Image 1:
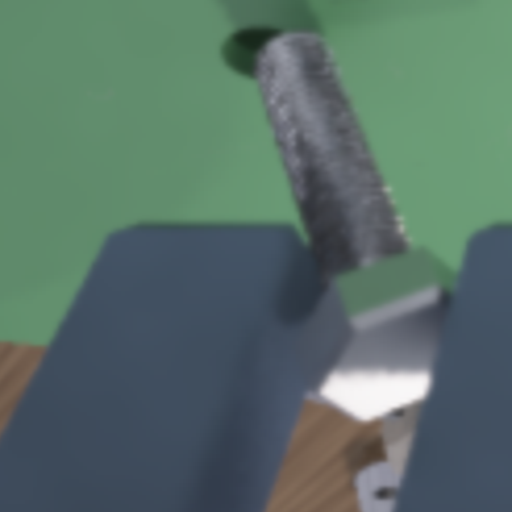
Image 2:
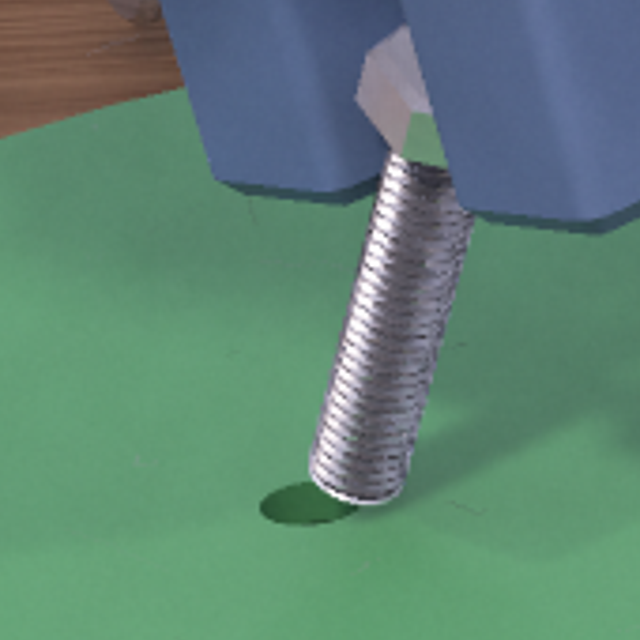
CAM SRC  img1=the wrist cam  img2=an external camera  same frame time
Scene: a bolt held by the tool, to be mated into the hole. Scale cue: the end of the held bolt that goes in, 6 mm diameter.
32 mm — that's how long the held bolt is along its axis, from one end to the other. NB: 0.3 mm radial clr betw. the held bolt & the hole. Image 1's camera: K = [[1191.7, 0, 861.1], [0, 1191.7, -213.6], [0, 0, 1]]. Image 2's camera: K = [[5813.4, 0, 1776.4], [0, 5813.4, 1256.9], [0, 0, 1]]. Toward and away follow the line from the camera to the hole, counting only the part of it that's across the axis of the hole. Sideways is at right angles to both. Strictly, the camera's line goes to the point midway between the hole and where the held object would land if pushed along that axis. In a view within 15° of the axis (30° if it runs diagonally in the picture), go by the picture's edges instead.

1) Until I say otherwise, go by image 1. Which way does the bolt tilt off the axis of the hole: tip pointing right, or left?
Left
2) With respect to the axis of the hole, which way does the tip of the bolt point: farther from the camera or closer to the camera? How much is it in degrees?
Farther, 15°
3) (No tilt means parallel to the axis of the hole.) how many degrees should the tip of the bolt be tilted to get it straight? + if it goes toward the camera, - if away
+15°
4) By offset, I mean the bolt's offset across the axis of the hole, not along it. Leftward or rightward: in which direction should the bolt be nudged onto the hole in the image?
Leftward
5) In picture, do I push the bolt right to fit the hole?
No
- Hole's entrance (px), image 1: (264, 54)
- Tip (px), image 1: (292, 59)
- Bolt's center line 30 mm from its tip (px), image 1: (393, 339)
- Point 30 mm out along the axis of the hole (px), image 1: (155, 417)
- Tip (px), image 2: (354, 476)
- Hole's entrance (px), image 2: (313, 502)
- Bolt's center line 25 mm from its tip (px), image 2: (438, 156)
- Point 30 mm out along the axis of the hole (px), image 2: (237, 41)
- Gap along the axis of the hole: 2.2 mm
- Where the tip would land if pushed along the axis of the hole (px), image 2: (360, 508)
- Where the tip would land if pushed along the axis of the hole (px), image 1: (298, 39)
